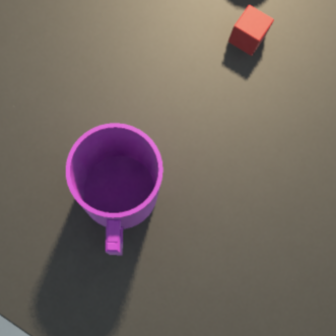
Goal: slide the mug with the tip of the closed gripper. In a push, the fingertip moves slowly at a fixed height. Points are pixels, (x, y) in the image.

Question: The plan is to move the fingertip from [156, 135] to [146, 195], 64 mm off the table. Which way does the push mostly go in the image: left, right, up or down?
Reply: down

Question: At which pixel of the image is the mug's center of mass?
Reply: [117, 188]

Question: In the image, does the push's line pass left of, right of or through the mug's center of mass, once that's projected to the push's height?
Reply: Right of it

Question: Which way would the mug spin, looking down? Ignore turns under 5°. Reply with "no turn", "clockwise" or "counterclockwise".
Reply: clockwise
